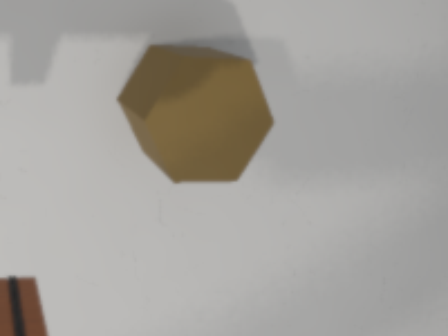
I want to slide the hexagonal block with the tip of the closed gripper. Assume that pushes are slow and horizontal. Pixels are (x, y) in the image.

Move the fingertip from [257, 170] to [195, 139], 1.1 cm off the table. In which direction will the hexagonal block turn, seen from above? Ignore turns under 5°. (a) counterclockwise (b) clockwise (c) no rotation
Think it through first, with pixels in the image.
In the image, it goes mostly left.
The center of mass is at [193, 109]. Projected to the push's height, it's at [184, 104].
The push's line passes below the center of mass.
Pushing left, below the center of mass, turns it clockwise.
Answer: b
